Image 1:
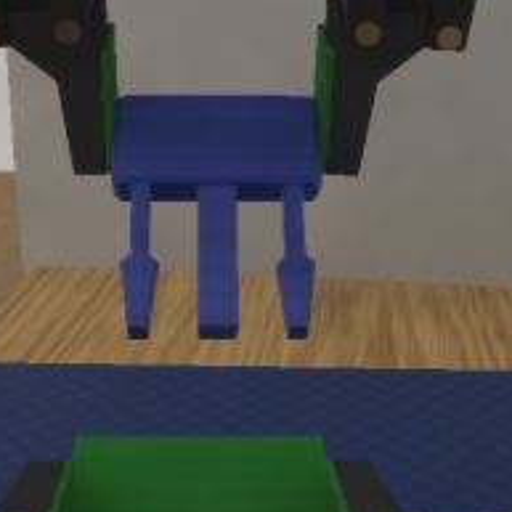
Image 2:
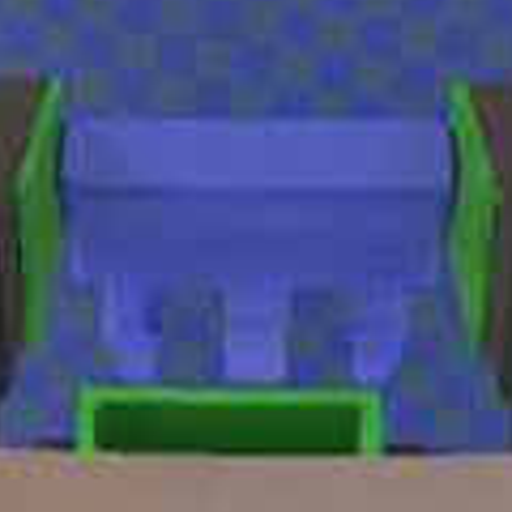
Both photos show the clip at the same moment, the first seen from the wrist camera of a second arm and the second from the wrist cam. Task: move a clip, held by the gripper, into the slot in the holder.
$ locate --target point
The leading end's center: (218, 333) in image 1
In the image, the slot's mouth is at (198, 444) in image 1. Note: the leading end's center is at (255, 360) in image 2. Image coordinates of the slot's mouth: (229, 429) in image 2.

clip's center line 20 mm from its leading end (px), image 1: (217, 232)
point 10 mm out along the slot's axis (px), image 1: (198, 388)
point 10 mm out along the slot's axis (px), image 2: (228, 401)
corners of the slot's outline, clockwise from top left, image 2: (95, 399), (365, 403), (366, 456), (92, 452)
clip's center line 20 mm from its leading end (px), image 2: (256, 287)
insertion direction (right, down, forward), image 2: [-0.03, 0.66, 0.75]
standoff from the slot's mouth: 20.5 mm
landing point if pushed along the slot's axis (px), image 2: (254, 421)
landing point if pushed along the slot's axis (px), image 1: (218, 446)

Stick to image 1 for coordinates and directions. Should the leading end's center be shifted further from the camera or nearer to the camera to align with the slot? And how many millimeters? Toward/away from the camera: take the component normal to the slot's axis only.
nearer, 1.2 mm

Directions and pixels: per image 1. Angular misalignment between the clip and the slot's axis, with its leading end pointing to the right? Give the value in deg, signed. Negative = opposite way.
0

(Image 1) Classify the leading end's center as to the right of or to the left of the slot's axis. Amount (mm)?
right, 3.4 mm

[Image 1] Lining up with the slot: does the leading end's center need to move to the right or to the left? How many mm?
left, 3.4 mm
